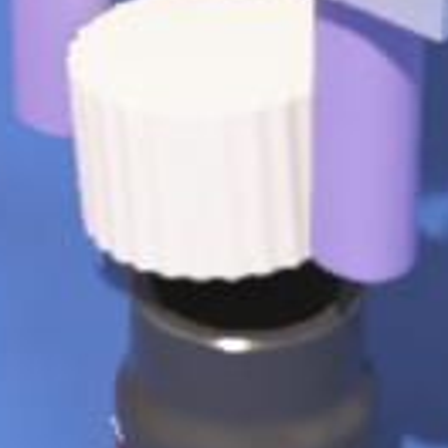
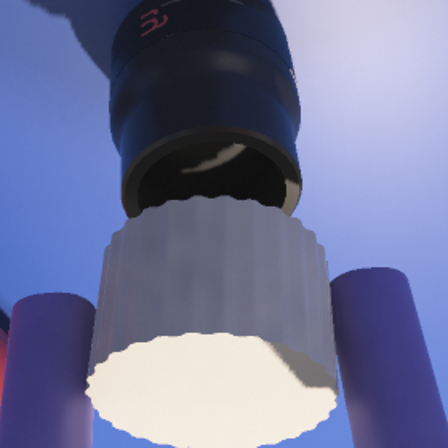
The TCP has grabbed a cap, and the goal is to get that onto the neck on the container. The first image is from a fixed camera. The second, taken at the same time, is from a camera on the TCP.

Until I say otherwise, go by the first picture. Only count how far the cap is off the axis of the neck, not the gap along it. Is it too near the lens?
Yes
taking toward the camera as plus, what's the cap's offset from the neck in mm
+2.0 mm
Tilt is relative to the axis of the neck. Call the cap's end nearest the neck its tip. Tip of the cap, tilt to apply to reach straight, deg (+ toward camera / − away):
-3°
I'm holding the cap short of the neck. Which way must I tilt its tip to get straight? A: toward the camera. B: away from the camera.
B
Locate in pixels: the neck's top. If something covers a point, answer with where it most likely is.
[246, 277]
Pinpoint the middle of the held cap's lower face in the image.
[225, 204]
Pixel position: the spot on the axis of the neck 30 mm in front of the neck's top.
[247, 47]
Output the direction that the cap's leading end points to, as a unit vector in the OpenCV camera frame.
[0.14, 0.86, 0.49]
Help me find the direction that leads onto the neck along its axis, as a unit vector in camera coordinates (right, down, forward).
[0.08, 0.84, 0.54]
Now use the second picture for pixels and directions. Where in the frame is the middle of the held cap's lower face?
[215, 271]
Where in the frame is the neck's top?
[212, 197]
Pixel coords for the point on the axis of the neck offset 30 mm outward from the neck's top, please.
[228, 380]
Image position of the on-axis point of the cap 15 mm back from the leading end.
[212, 365]
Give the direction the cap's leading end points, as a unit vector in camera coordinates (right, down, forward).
[0.02, -0.80, 0.60]
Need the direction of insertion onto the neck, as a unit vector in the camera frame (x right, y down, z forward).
[-0.07, -0.79, 0.60]
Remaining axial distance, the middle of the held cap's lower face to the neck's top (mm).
11.0 mm
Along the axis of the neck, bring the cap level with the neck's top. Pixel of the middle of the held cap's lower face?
[210, 211]
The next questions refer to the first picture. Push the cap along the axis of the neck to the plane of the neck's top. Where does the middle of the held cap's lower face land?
[225, 287]
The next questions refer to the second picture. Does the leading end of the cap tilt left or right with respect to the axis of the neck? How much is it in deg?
Right, 5 degrees
